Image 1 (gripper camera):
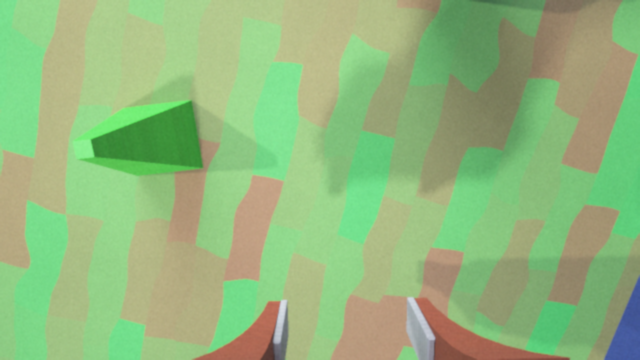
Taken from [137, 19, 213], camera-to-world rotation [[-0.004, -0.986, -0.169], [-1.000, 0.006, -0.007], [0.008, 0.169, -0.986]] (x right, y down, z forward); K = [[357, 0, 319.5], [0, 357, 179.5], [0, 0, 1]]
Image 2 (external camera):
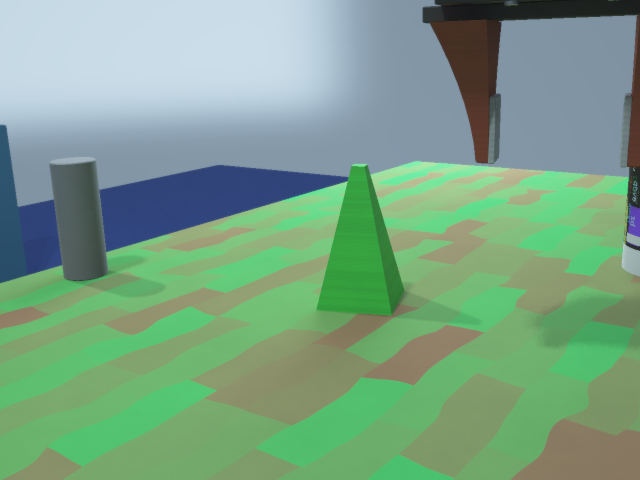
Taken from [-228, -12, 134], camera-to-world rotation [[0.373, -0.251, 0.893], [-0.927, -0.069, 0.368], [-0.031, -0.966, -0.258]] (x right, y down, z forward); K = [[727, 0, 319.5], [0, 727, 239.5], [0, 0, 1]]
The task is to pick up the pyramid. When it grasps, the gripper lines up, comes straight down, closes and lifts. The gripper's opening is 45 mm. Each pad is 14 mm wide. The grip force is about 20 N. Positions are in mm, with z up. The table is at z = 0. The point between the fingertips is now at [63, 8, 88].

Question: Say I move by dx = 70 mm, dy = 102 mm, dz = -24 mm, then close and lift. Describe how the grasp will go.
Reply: It's held firmly, and lifts cleanly.

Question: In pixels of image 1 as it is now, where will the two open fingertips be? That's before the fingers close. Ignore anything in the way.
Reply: [41, 128] and [150, 126]

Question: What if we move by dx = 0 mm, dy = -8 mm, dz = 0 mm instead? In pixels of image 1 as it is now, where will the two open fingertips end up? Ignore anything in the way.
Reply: [309, 316] and [428, 314]

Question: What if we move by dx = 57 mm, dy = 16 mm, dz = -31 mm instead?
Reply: [255, 158] and [358, 156]

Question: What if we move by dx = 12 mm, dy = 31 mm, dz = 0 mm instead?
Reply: [204, 288] and [325, 285]

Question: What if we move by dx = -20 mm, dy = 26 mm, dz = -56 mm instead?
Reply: [248, 295] and [331, 293]
